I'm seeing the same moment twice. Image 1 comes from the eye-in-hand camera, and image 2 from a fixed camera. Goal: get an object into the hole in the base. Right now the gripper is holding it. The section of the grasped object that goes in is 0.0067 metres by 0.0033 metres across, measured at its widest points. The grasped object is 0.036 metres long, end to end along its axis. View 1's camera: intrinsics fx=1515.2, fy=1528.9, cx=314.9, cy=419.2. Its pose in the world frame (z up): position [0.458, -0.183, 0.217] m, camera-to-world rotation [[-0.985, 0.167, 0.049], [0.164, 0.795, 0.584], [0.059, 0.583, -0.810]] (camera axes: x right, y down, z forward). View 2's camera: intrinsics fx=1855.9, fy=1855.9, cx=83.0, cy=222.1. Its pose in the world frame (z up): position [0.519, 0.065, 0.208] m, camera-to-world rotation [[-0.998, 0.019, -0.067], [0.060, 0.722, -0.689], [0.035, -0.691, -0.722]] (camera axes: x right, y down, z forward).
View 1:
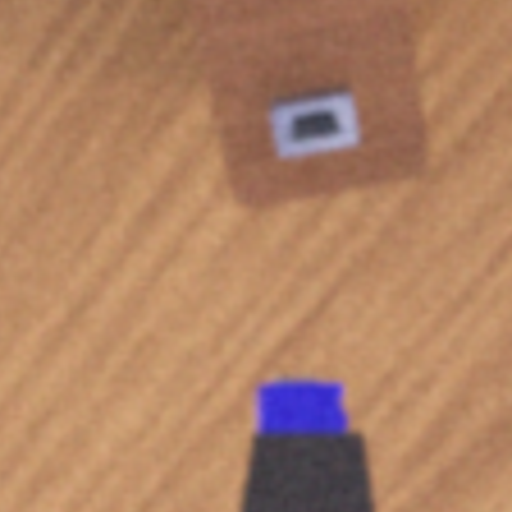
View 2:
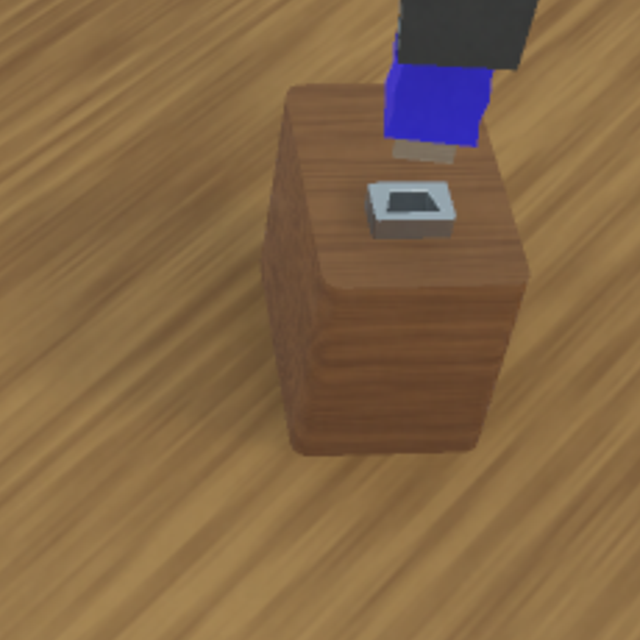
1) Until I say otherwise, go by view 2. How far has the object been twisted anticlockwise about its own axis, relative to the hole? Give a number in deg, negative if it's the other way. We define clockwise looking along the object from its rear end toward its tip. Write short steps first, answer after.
Across its tip, its midline runs from [392, 147] to [450, 153]
Matched to the hole, that would run from [392, 151] to [450, 150]
So it's rolled about 10° clockwise
So: -10
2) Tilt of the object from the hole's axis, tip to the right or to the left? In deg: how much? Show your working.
Tip at [421, 150]
10 mm back along its center line: [437, 84]
If it were straight, that would be at [437, 83]
The difference has a component of 0.5 px to the right
At about 9.52 px/mm, that's 0.5 / 9.52 = 0.1 mm
Its rear end leans asin(0.1 / 10) = 1° that way, so its tip points to the left
So: 1° left
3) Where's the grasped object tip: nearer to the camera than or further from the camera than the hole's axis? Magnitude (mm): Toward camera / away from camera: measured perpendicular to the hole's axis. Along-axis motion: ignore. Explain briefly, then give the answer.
View 2: tip at [421, 150], hole at [411, 200]
View 1: tip at [297, 386], hole at [315, 126]
Let g be the gap along the axis, d the offset away from view 2's camera, and s the offset to the right in view 2
s ≈ -0.2 mm
In view 2 it looks 5.6 mm out along the axis: 0.72 g + 0.7 d = 5.6
In view 1 it looks 29.9 mm out along the axis: 0.42 g - 0.87 d + 0.27 s = 29.9
Solving: g = 28.1 mm, d = -20.9 mm
So: 20.9 mm nearer
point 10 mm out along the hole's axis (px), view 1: [319, 161]
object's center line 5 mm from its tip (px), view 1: [299, 410]
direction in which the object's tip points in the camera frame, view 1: [-0.06, -0.59, 0.80]
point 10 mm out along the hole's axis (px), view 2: [424, 144]
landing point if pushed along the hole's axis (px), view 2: [382, 317]
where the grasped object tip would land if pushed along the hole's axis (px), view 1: [286, 268]
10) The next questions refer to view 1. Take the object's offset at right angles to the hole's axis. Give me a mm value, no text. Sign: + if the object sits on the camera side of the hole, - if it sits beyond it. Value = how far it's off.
-20.1
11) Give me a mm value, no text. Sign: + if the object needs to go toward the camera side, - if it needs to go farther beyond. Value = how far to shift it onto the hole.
20.1
